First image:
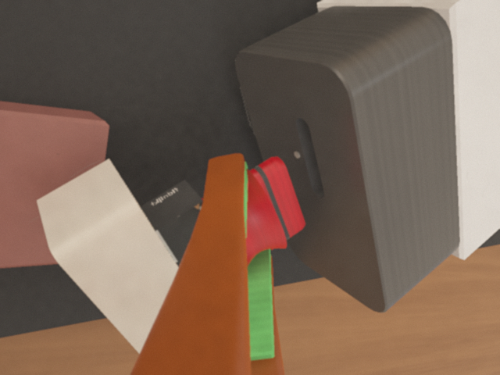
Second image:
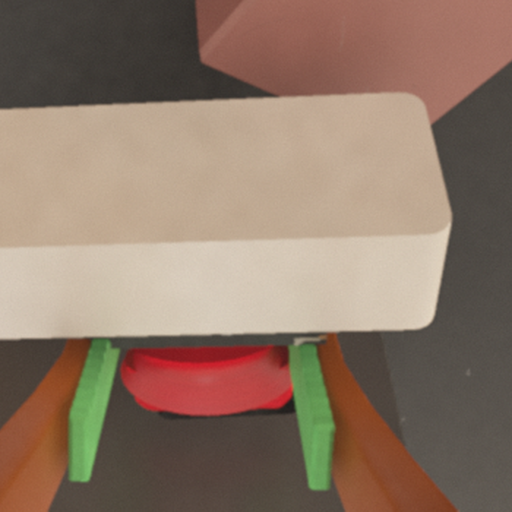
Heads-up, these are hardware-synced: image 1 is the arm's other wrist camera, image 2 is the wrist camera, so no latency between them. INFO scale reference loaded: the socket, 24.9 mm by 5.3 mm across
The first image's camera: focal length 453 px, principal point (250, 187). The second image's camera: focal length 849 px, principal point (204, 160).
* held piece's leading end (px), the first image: (291, 192)
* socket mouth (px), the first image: (310, 159)
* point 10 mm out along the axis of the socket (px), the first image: (281, 178)
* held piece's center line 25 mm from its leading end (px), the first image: (208, 246)
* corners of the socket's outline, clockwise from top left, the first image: (294, 116), (307, 121), (325, 199), (313, 193)
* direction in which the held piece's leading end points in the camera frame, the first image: [0.82, -0.53, 0.22]
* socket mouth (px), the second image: (229, 401)
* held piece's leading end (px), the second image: (213, 395)
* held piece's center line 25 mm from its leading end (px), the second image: (199, 299)
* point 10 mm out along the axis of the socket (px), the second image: (231, 376)
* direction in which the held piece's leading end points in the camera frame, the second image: [0.08, 0.71, 0.70]
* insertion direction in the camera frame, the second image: [-0.02, 0.63, 0.78]
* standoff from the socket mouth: 10.5 mm
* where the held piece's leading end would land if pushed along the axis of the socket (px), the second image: (211, 421)
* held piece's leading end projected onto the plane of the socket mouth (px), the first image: (321, 172)
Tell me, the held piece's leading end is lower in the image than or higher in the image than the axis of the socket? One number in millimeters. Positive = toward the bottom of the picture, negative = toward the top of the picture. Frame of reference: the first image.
4.4
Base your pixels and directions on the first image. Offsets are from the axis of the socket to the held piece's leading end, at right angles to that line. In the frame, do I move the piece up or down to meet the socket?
up
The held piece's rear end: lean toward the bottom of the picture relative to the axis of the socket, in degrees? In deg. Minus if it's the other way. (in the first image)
0
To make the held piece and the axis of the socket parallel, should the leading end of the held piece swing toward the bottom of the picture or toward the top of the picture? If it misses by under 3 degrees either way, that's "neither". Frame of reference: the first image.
neither
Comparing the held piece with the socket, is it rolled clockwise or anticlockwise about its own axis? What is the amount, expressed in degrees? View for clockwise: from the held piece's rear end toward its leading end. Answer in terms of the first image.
clockwise, 4 degrees
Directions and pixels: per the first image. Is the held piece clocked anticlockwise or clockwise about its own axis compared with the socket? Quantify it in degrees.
clockwise, 4 degrees
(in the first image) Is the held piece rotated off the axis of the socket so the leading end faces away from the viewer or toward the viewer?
toward
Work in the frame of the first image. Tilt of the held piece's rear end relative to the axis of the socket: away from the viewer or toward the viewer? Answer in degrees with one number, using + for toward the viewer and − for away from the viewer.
-9
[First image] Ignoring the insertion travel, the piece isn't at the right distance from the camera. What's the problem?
It's too close to the camera.
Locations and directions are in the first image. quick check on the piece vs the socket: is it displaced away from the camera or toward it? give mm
toward the camera, 0.8 mm
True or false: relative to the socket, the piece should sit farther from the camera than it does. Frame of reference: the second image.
True
